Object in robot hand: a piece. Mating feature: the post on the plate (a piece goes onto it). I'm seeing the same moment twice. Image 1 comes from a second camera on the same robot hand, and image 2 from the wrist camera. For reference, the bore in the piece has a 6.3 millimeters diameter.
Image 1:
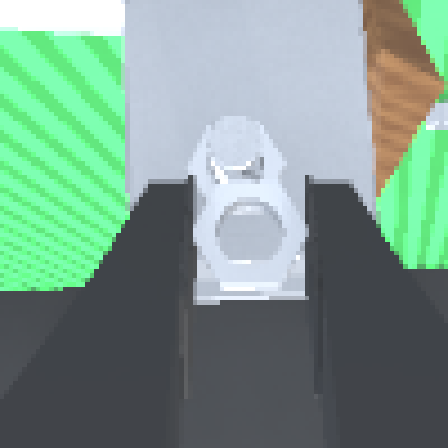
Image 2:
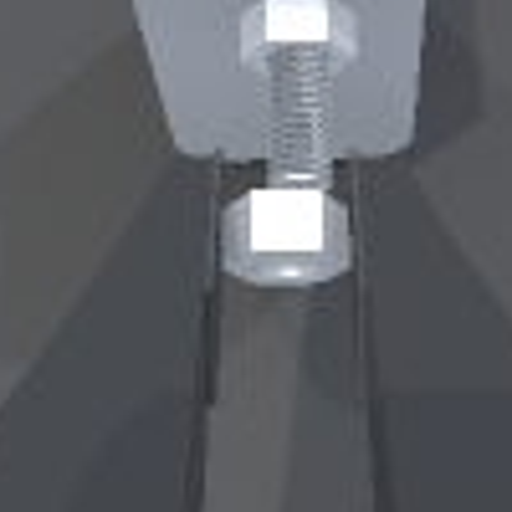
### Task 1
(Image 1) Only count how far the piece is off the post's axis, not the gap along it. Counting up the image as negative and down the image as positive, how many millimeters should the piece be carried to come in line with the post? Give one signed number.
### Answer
-10.8 mm

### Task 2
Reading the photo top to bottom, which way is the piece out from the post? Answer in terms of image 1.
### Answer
Toward the bottom

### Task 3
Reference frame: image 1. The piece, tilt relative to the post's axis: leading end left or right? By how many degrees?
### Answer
0°

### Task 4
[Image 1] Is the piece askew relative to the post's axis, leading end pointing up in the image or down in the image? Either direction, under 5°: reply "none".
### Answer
none
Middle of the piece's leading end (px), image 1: [249, 239]
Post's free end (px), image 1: [234, 141]
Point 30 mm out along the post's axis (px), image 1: [230, 66]
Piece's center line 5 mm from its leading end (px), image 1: [249, 232]
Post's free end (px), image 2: [300, 187]
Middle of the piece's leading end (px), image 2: [285, 207]
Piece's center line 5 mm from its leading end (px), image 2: [285, 265]
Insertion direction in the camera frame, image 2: [0.00, -0.88, 0.47]
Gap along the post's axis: 5.5 mm
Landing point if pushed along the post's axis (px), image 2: [284, 146]
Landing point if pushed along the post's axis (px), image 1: [249, 247]

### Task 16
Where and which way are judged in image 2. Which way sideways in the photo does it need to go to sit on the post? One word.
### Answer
right

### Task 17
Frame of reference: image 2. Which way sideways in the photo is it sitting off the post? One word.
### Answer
left
